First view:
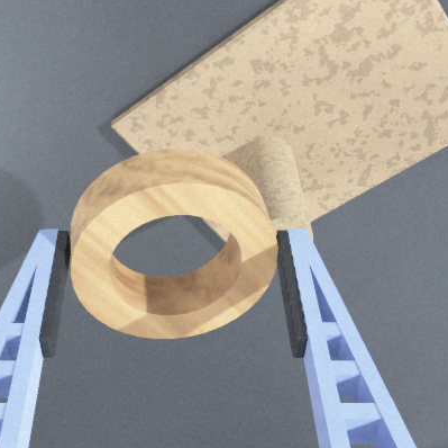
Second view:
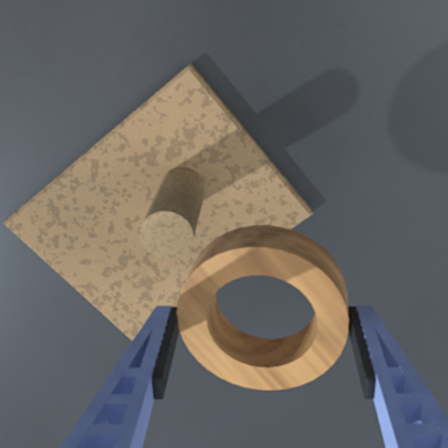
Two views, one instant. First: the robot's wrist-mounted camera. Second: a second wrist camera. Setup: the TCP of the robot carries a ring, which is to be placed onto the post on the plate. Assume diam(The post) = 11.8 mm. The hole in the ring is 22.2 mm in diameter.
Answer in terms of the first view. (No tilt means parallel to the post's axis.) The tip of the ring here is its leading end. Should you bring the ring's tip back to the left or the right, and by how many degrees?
The right, 7°
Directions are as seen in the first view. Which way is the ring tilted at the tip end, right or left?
Left
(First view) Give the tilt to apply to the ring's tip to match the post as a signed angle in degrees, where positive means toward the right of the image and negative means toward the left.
+7°
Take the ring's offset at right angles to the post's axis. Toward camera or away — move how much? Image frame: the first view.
13 mm away from the camera.
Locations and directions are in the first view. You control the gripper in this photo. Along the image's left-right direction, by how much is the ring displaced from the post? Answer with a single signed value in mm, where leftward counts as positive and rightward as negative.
+21 mm
